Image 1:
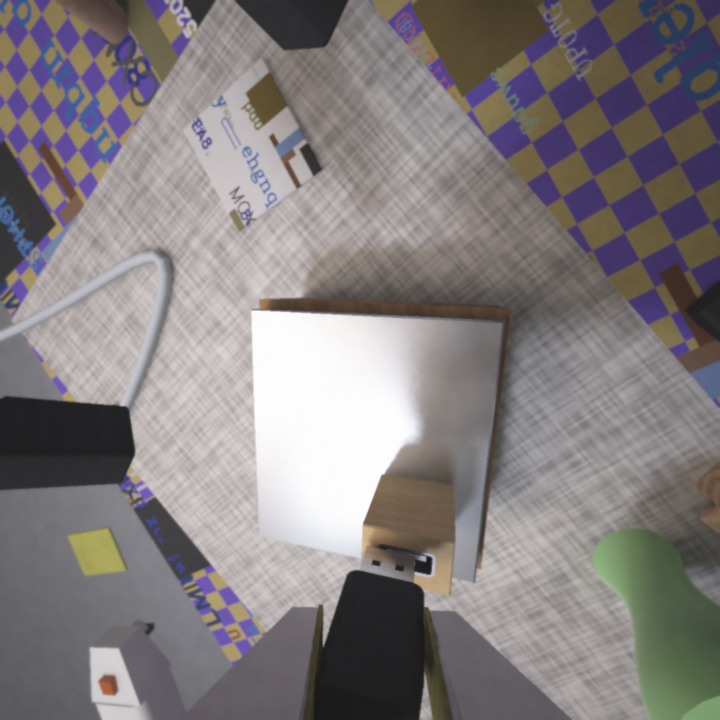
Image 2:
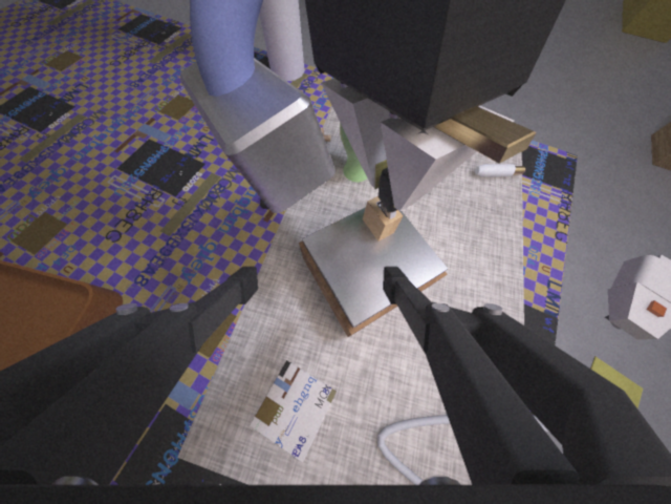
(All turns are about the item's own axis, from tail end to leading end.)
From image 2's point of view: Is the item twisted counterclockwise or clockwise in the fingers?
clockwise
